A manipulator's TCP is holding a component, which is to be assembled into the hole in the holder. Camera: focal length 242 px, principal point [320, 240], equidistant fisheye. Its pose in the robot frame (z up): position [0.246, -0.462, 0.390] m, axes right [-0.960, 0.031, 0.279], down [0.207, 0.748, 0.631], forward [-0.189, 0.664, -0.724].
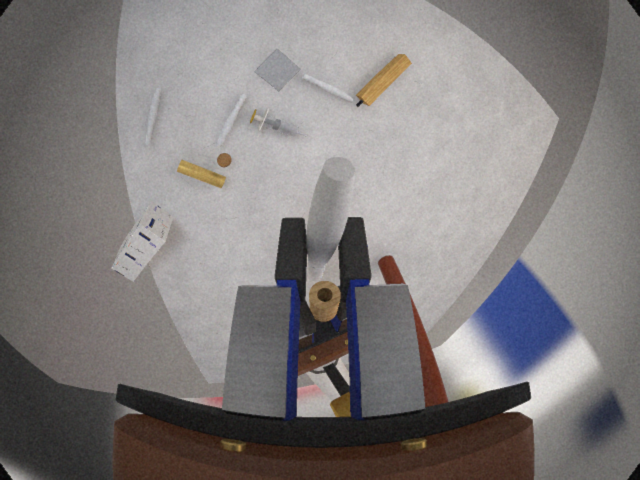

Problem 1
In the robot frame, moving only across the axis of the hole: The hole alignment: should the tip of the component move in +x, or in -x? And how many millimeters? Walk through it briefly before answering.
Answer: Move right ≈ 6.5 mm, along [-0.94, 0.07, 0.32]
Move away from the camera ≈ 0.5 mm, along [-0.33, -0.19, -0.92]
x: 6.5 × -0.94 + 0.5 × -0.33 = -6.3 mm
So: -x, 6.3 mm
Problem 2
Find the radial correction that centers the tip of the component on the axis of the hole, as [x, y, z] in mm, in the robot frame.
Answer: [-6.3, 0.3, 1.6]
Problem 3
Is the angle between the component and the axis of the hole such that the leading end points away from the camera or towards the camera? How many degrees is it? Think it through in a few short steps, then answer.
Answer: If it were straight, the component would be seen about 29° from end-on
It's seen about 16° from end-on
Its tail end leans 29 - 16 = 13° towards the camera, so its leading end points away from the camera
So: away, 13°
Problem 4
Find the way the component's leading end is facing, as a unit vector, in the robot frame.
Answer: [-0.01, 0.90, -0.43]
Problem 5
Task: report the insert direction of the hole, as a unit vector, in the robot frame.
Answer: [0.00, 0.98, -0.20]
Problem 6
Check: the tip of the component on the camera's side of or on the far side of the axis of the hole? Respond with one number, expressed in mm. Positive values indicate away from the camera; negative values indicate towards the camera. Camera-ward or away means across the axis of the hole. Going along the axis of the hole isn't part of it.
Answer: -0.5
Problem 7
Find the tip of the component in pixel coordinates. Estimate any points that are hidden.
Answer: [314, 273]
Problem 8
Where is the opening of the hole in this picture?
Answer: [324, 294]
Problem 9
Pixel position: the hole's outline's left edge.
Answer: [317, 294]
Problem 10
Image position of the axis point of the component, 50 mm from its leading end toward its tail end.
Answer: [324, 231]
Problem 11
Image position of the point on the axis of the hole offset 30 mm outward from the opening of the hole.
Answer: [327, 270]
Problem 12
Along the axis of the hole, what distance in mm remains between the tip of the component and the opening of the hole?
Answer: 26.8 mm
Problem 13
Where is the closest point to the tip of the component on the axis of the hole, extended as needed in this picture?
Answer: [327, 273]
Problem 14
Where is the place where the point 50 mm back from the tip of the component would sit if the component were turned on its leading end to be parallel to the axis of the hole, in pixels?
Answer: [315, 203]
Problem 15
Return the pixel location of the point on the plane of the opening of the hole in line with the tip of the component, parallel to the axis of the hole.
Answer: [314, 294]
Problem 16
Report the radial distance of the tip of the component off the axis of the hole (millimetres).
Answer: 6.5 mm
